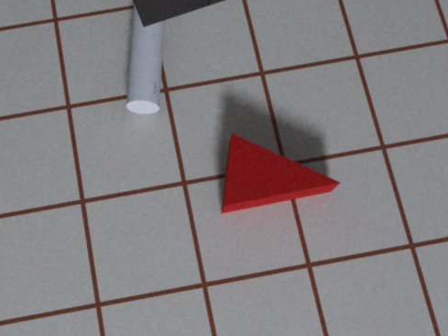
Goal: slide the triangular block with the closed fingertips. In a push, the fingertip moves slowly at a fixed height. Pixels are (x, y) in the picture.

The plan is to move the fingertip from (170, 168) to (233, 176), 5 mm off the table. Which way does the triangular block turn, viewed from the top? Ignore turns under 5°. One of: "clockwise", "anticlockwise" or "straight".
straight
